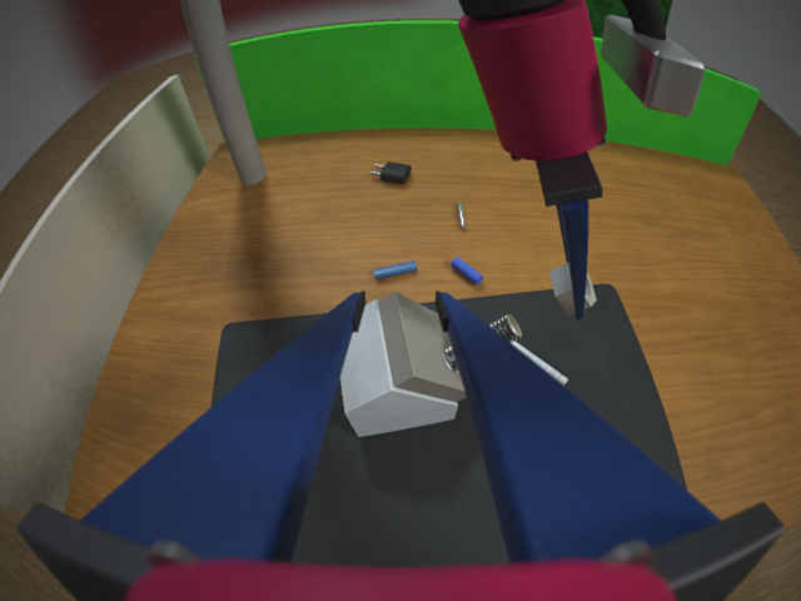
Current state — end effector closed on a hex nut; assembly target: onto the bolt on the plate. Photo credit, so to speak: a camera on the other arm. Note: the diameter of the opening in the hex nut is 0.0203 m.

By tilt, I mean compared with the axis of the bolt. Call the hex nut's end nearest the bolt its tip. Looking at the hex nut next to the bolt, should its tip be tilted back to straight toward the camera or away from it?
Its tip should be tilted back toward the camera.

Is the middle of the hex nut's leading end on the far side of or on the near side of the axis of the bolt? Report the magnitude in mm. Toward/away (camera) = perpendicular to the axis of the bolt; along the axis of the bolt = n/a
Unclear from this view: probably between 10 mm to the near side and 5 mm to the far side. A closer look or another angle would help.

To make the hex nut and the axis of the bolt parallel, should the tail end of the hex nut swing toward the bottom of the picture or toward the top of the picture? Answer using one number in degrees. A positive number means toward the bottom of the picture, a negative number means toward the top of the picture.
-6.1

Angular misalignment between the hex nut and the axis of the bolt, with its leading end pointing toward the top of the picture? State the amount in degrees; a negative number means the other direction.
6.1
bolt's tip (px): [515, 325]
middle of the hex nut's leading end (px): [562, 291]
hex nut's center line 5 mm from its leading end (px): [569, 288]
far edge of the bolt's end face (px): [517, 323]
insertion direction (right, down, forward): [-0.73, 0.50, 0.46]
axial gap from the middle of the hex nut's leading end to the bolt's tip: 43 mm
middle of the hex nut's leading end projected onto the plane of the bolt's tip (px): [511, 321]
